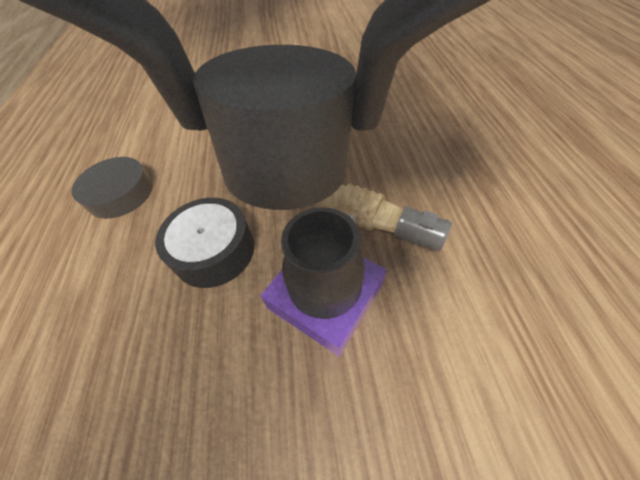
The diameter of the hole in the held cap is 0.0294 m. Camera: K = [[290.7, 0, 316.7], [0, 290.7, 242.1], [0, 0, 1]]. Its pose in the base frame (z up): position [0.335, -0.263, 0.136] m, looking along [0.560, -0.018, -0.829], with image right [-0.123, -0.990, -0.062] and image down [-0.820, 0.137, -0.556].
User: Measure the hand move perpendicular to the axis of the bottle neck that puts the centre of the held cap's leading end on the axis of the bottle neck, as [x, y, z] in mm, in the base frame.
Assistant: [-2.4, -7.5, 0.0]
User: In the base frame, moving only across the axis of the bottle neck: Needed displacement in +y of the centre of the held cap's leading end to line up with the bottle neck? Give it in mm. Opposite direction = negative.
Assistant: -7.5
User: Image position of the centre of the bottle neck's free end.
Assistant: (320, 236)
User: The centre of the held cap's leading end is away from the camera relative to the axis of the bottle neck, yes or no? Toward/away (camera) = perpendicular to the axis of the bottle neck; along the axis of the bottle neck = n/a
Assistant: Yes
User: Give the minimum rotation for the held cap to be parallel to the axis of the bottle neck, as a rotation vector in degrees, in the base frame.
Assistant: [-4, -5, 0]
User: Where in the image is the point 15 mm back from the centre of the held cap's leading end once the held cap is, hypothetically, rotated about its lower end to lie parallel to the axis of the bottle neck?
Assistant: (275, 117)
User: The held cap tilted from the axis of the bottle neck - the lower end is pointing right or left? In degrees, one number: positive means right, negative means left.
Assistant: -4
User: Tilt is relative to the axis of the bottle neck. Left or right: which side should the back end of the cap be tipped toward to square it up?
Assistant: Left
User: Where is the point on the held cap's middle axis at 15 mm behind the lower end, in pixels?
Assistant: (280, 113)
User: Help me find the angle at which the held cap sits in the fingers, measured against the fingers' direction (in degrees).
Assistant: 22
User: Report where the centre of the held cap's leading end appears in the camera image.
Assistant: (285, 168)
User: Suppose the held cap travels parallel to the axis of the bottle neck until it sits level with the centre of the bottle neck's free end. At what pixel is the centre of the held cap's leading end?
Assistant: (298, 234)
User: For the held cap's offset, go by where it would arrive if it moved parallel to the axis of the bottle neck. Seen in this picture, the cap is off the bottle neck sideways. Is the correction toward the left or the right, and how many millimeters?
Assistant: Toward the right, 7.5 mm
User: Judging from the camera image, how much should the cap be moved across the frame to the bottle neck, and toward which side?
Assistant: 7.5 mm toward the right
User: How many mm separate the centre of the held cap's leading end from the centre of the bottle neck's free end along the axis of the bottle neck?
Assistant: 30.7 mm
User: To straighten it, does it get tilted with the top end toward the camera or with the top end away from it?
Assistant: Top toward
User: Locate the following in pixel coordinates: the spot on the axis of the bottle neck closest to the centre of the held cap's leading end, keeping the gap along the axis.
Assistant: (314, 170)
